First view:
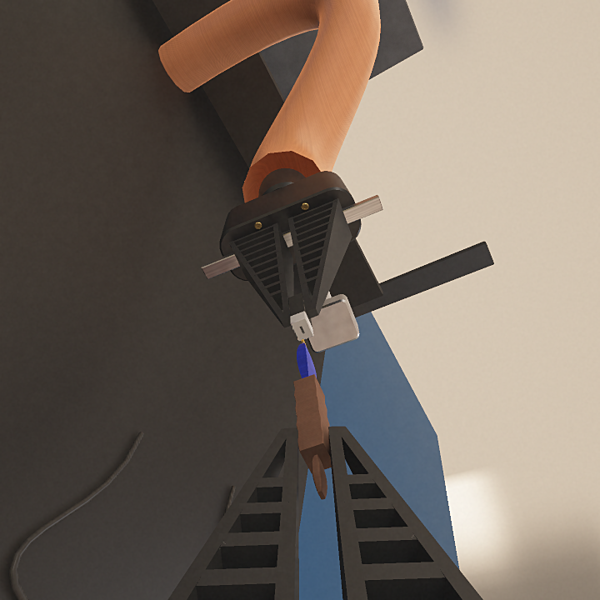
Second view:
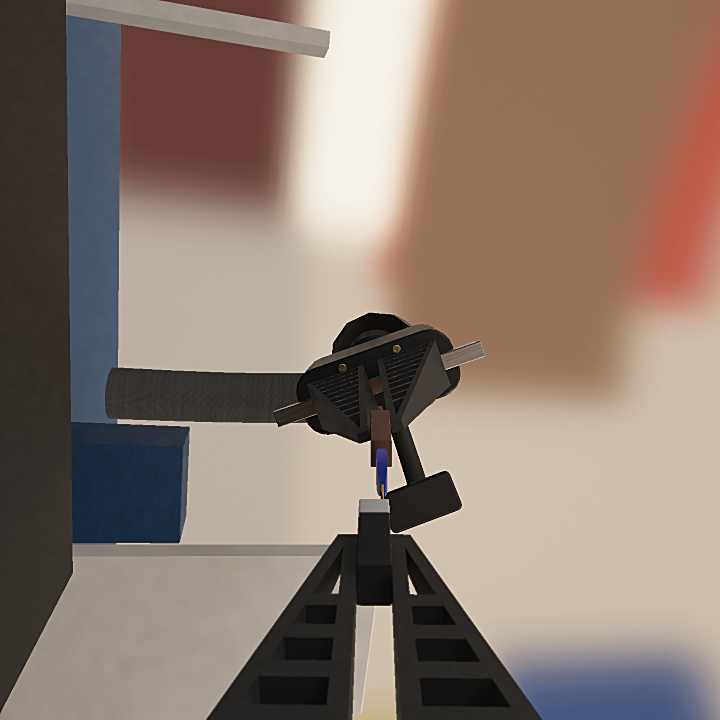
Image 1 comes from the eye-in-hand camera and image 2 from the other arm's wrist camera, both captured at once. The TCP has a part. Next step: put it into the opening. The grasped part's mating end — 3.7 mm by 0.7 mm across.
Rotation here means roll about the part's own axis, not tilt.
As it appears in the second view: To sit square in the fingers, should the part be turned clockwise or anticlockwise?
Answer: anticlockwise
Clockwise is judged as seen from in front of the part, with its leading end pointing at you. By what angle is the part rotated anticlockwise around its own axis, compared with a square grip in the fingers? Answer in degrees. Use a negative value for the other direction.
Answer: -19
